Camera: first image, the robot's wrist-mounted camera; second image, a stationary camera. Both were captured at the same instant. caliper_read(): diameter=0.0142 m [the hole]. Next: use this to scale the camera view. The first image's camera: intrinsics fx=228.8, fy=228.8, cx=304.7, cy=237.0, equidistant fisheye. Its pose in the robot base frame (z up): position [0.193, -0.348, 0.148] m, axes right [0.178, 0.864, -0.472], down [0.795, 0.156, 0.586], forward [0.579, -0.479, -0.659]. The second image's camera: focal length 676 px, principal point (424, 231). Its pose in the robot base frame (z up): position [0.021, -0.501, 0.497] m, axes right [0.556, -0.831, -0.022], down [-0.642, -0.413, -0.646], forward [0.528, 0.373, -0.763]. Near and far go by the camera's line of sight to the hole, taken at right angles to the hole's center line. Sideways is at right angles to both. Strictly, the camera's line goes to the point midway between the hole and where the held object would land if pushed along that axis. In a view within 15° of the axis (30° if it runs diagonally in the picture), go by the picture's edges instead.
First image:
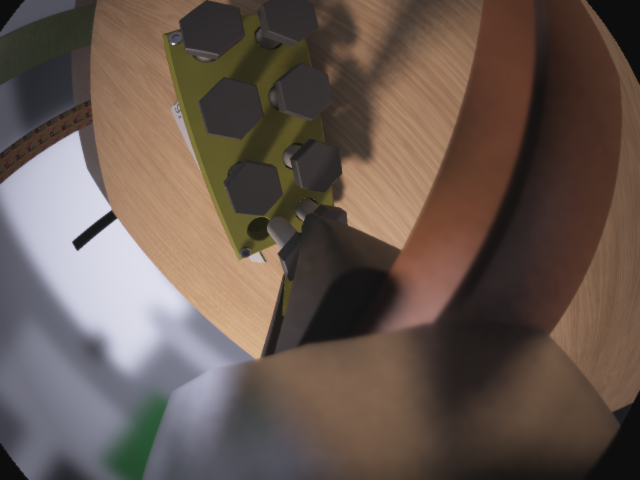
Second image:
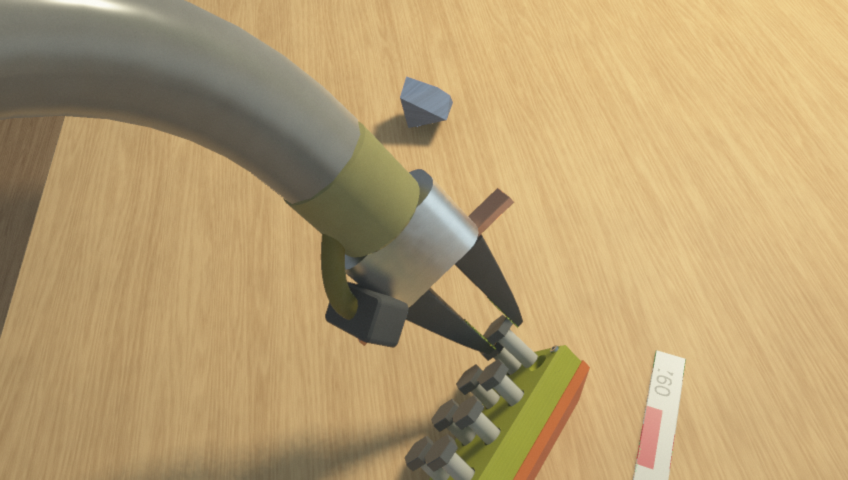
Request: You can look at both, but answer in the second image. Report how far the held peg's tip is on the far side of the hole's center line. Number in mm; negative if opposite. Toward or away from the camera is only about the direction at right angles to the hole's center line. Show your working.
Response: The second image: tip at (531, 361), hole at (537, 362)
The first image: tip at (277, 226), hole at (260, 229)
Let g be the gap along the axis, d the offset away from the second image's camera, and s the offset to the right in the second image
s ≈ -2.8 mm
In the second image it looks 3.9 mm out along the axis: 0.93 g + 0.38 d = 3.9
In the first image it looks 8.8 mm across the axis (right is positive): 0.74 d - 0.67 s = 8.8
Solving: g = 0.4 mm, d = 9.4 mm
=> 9.4

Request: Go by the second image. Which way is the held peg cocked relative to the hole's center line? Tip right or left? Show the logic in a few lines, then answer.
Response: Tip at (531, 361)
30 mm back along its center line: (501, 333)
If it were straight, that would be at (502, 332)
The difference has a component of 1.4 px left
At about 1.41 px/mm, that's 1.4 / 1.41 = 1.0 mm
Its back end leans asin(1.0 / 30) = 2° that way, so its tip points right
=> right

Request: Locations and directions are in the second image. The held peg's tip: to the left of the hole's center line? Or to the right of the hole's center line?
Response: left
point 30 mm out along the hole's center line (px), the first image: (279, 258)
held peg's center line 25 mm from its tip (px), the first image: (296, 247)
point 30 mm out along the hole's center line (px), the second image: (509, 333)
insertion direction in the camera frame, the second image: [0.69, 0.71, 0.14]
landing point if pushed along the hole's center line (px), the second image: (531, 361)
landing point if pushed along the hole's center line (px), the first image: (277, 226)

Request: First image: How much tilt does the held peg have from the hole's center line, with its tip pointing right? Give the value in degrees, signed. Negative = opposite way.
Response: -2

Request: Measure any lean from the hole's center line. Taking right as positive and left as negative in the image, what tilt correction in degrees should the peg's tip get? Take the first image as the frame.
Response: 2°
